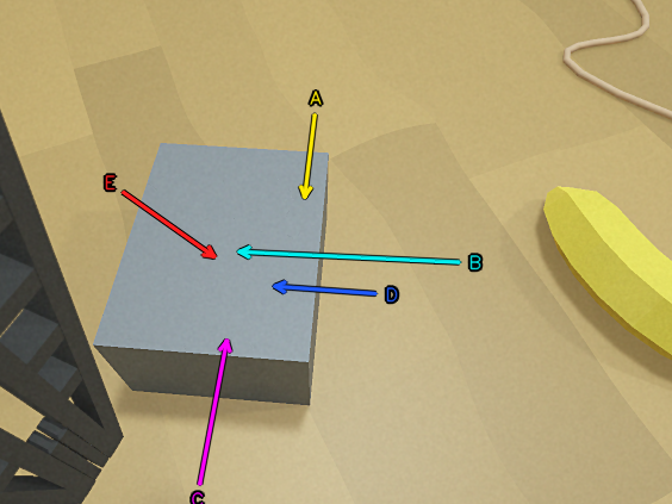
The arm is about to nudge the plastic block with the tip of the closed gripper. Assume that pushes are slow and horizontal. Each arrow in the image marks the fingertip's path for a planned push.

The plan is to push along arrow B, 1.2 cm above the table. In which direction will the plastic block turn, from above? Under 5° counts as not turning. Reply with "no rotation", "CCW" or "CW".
CCW
